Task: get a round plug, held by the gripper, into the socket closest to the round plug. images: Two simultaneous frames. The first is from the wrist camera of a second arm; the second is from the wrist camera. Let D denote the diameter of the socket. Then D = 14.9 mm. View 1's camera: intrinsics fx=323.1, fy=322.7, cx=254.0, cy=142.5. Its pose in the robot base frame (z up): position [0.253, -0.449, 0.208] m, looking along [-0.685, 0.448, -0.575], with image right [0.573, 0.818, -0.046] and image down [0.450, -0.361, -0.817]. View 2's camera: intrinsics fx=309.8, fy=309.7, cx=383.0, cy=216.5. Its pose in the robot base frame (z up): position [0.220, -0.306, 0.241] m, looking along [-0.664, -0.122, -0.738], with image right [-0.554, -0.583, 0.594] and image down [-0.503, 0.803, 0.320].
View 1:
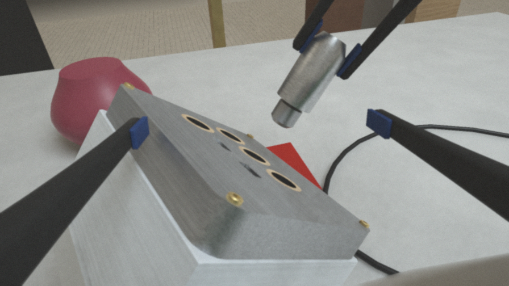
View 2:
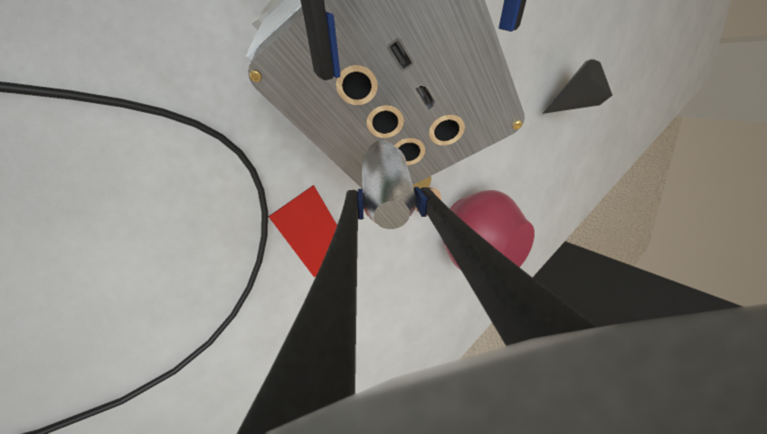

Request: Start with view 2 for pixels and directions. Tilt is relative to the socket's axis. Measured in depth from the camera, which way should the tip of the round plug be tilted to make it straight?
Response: Toward the camera
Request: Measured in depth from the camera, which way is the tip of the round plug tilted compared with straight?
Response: Away from the camera
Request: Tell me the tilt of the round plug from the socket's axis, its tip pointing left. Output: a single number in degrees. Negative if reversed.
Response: +1.7
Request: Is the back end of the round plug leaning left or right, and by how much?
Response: Right, 1.7°
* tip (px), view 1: (280,123)
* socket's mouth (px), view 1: (254,155)
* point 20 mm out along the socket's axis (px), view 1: (272,125)
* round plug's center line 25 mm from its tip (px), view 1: (304,85)
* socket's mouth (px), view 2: (385,122)
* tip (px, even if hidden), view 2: (381,151)
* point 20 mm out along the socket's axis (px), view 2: (388,144)
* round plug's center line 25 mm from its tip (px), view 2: (385,177)
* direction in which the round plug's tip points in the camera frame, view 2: [-0.08, -0.63, 0.77]
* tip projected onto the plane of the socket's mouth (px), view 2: (378,125)
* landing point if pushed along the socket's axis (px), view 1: (259,157)
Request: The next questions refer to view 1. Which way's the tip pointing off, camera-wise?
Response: Away from the camera.
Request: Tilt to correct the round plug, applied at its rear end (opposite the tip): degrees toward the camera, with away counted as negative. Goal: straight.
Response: -11.0°
